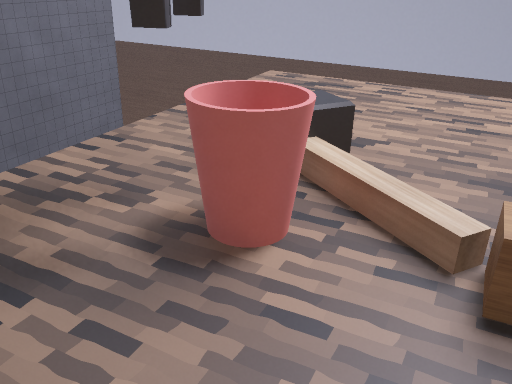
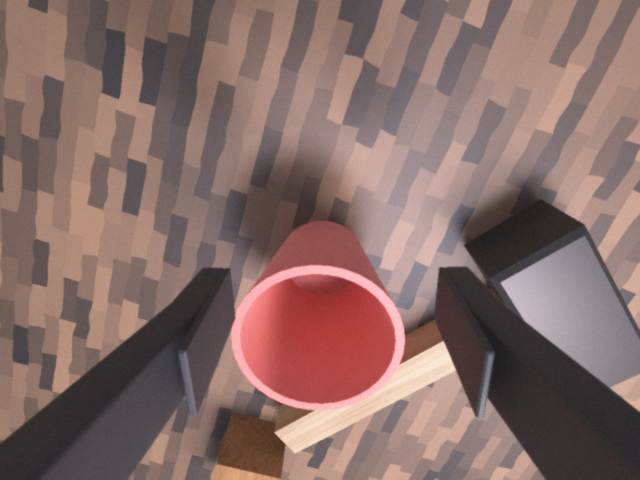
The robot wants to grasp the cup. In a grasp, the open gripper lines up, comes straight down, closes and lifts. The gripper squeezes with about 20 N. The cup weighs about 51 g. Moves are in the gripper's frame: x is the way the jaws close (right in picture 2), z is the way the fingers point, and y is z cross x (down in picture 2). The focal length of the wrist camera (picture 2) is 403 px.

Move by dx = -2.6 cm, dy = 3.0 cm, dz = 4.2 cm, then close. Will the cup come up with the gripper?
Yes.

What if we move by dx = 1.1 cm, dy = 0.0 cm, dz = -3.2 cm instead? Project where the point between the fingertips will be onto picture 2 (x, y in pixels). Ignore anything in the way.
(384, 367)

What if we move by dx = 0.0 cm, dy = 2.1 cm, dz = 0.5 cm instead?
(334, 343)

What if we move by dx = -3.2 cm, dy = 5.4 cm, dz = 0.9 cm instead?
(242, 414)

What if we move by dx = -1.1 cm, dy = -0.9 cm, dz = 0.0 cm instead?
(293, 265)

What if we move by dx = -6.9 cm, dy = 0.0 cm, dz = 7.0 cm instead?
(179, 216)

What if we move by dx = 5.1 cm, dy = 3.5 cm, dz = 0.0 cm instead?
(499, 392)

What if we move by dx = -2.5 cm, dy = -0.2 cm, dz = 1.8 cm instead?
(255, 258)

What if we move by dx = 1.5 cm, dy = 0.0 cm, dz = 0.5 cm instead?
(386, 284)
